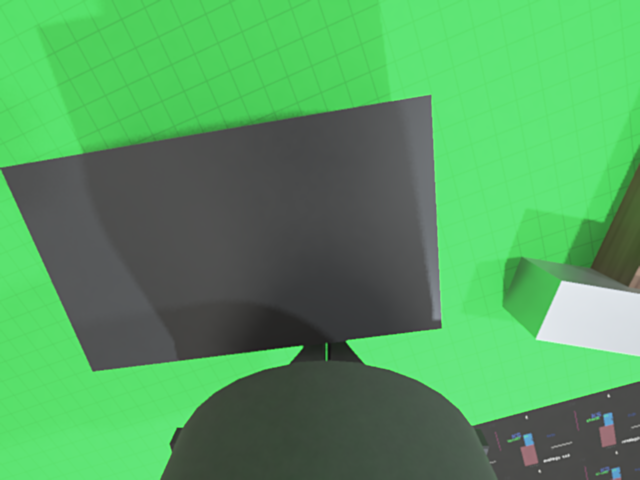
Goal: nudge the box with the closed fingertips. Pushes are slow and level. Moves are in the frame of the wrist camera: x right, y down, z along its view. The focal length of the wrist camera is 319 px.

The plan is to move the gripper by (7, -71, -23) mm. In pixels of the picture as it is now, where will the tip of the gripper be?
(346, 165)

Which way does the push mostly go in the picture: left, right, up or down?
up

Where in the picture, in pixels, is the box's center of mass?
(254, 230)

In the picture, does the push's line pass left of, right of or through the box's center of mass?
Right of it

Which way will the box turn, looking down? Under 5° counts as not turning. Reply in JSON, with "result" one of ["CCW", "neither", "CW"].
{"result": "CCW"}
